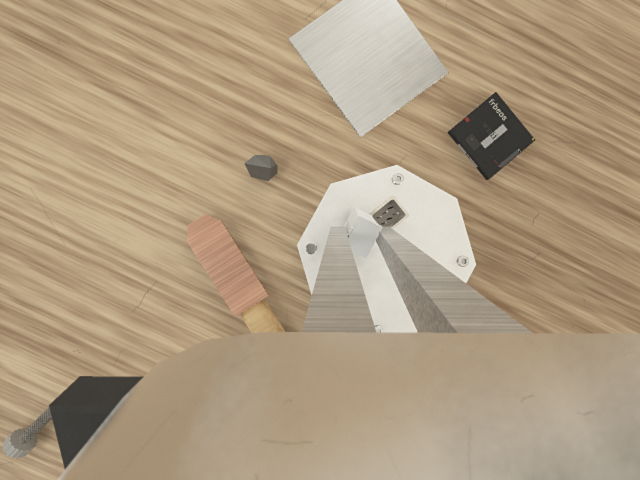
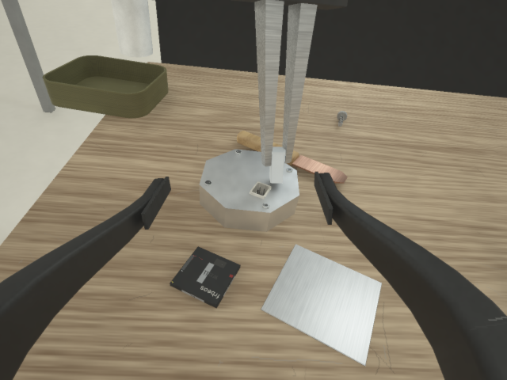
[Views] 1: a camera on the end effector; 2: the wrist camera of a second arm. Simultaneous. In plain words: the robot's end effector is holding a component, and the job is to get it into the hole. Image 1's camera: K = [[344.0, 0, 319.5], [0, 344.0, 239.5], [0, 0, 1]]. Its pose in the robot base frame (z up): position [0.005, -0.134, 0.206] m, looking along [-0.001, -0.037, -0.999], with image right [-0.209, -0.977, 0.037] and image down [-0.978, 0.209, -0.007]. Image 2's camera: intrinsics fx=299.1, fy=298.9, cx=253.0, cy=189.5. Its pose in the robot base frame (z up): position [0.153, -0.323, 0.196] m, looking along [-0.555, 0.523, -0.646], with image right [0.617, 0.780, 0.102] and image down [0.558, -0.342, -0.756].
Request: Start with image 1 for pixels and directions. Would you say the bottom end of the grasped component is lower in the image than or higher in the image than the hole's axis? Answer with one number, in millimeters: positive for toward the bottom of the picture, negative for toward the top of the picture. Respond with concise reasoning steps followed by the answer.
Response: Leading end at x=356, y=223, hole at x=389, y=215
Gap along the axis ≈ 2.3 mm
Pushed straight in, it lands at x=356, y=223
Its miss has a component of 8.1 px toward the bottom of the picture
Scale that way ≈ 1.89 px/mm
Offset = 8.1 / 1.89 = 4.3 mm
So: 4.3
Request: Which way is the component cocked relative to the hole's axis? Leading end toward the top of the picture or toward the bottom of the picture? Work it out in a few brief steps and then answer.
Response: Leading end at x=356, y=223
20 mm back along its center line: x=360, y=232
If it were straight, that would be at x=363, y=220
The difference has a component of 11.6 px toward the bottom of the picture
At about 2.16 px/mm, that's 11.6 / 2.16 = 5.4 mm
Its back end leans asin(5.4 / 20) = 16° that way, so its leading end points toward the top of the picture
So: Up
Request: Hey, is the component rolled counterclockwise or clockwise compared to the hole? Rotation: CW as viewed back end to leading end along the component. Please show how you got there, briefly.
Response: Across its leading end, its midline runs from x=350, y=235 to x=363, y=211
Matched to the hole, that would run from x=346, y=231 to x=367, y=214
So it's rolled about 26° counterclockwise
So: Counterclockwise
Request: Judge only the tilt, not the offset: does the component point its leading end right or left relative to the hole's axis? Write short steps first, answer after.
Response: Leading end at x=356, y=223
20 mm back along its center line: x=360, y=232
If it were straight, that would be at x=363, y=220
The difference has a component of 2.1 px left
At about 2.14 px/mm, that's 2.1 / 2.14 = 1.0 mm
Its back end leans asin(1.0 / 20) = 3° that way, so its leading end points right
So: Right
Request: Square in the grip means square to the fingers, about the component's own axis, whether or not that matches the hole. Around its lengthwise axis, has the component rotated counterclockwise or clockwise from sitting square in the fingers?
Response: Clockwise
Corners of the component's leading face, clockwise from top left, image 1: x=353, y=206, x=372, y=215, x=360, y=239, x=341, y=230
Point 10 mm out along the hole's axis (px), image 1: x=393, y=213
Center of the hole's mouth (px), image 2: x=260, y=189
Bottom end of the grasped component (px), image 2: x=275, y=180
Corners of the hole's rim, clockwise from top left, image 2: x=258, y=182, x=269, y=186, x=263, y=196, x=251, y=191
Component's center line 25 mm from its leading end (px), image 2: x=277, y=154
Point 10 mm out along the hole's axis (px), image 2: x=262, y=180
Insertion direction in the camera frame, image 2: [-0.10, 0.76, 0.65]
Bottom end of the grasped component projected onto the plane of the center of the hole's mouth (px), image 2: x=275, y=182
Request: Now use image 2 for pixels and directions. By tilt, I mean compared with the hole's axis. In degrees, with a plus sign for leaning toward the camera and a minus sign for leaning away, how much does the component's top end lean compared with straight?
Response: -15°
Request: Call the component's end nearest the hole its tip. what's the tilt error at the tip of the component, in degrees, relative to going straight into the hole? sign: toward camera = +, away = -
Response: +15°
